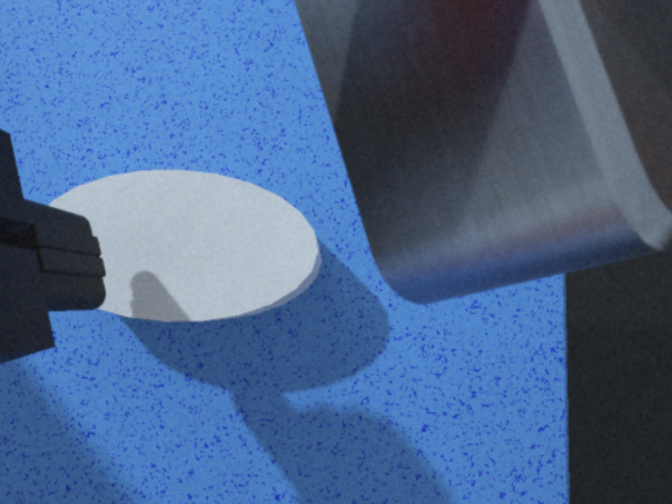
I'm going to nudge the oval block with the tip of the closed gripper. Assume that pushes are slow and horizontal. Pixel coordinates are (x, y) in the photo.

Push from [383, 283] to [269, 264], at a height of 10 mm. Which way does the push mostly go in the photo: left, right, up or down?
left

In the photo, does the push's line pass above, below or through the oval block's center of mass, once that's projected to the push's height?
Through it

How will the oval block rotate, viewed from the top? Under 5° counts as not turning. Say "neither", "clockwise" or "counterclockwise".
neither
